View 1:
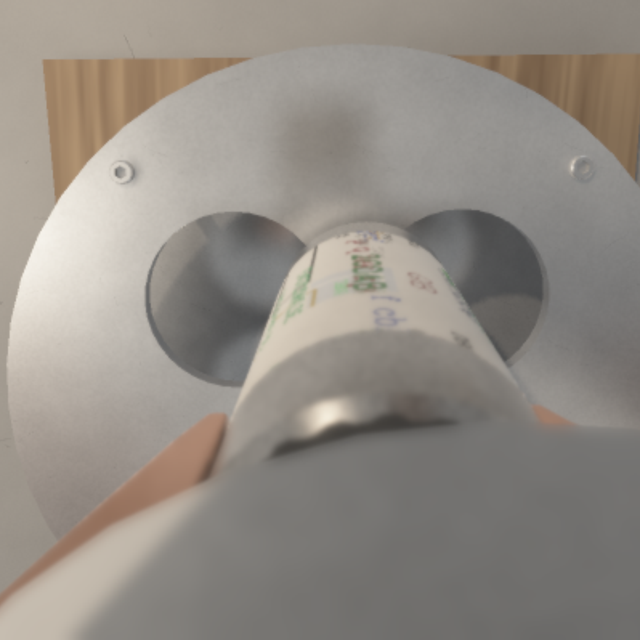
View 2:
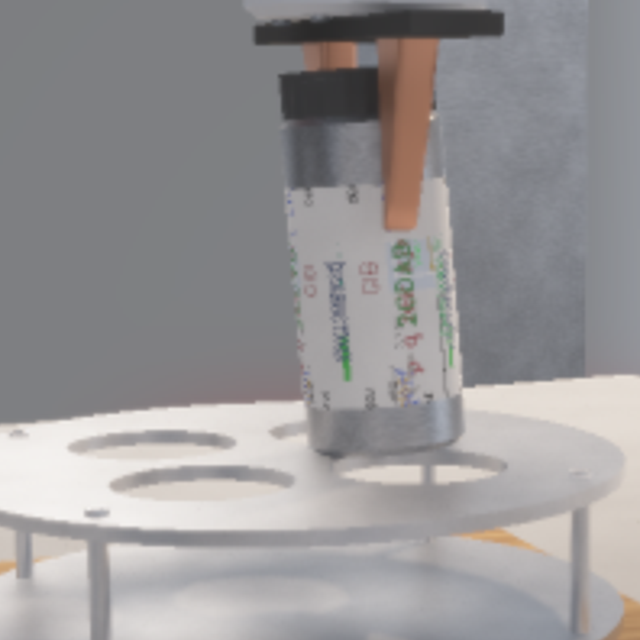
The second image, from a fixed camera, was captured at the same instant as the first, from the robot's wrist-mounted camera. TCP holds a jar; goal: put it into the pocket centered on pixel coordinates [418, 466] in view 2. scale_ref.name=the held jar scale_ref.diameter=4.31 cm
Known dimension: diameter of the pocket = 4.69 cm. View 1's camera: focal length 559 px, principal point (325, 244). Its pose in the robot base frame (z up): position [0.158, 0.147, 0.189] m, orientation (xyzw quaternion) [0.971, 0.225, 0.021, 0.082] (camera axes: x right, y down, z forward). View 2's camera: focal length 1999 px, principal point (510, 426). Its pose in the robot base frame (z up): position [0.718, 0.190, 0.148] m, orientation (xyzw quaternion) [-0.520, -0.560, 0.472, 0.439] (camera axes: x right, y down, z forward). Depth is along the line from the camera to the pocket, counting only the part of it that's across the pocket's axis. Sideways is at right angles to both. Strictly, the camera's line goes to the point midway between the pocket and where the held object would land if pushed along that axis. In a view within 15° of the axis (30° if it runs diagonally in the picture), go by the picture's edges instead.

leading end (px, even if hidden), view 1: (365, 303)
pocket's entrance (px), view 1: (458, 299)
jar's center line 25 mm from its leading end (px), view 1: (369, 342)
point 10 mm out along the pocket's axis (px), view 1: (468, 310)
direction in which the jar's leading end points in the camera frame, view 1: [0.04, -0.23, 0.97]
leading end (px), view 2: (387, 444)
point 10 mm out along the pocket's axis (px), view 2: (418, 428)
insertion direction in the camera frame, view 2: [0.00, 0.99, 0.17]
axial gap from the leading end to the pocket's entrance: 1.6 mm
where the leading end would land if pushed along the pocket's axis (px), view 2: (387, 450)
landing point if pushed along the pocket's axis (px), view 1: (365, 301)

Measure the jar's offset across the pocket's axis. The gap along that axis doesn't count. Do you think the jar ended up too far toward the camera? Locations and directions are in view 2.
No

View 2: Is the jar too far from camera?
Yes

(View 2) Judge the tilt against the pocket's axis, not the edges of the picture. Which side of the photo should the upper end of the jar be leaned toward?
The right.

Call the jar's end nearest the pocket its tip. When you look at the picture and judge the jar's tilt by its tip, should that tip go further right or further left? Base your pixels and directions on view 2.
The tip should go further left.

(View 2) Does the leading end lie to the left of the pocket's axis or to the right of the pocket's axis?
left

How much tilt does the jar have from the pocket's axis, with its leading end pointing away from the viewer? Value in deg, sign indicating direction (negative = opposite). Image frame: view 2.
-1

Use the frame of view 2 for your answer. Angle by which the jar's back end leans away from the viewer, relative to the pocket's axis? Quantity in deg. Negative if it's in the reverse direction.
1
